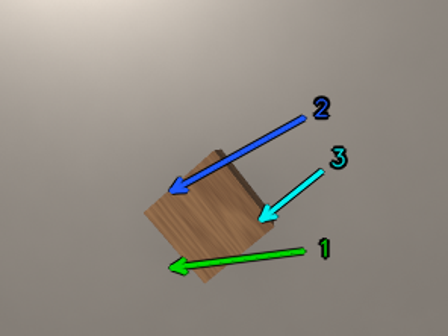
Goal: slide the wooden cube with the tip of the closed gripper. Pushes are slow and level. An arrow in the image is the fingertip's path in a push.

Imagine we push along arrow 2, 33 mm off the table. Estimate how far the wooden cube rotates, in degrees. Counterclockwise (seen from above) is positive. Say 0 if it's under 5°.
47
